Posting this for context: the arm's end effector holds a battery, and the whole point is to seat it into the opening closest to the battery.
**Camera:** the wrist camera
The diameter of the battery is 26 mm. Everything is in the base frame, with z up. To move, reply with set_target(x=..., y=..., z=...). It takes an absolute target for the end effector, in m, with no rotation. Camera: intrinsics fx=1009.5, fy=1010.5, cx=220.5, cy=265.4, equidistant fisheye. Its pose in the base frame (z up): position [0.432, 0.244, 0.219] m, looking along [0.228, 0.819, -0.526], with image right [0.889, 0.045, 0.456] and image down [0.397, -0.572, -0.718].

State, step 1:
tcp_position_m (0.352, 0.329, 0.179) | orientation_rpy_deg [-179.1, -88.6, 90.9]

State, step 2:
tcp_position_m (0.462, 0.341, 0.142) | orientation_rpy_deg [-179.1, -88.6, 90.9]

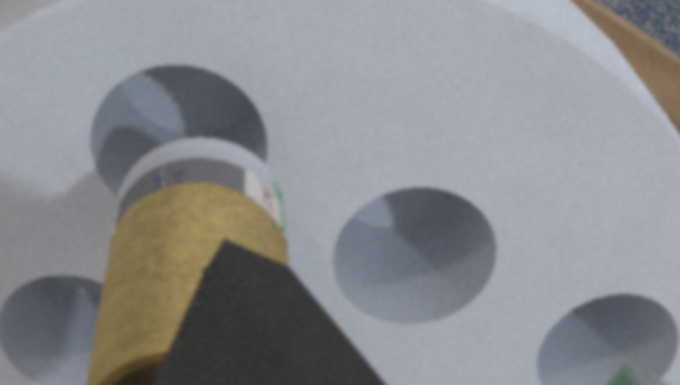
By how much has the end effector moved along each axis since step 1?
(0.110, 0.012, -0.037)

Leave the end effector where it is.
set_target(x=0.462, y=0.341, z=0.142)

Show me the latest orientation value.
[-179.1, -88.6, 90.9]
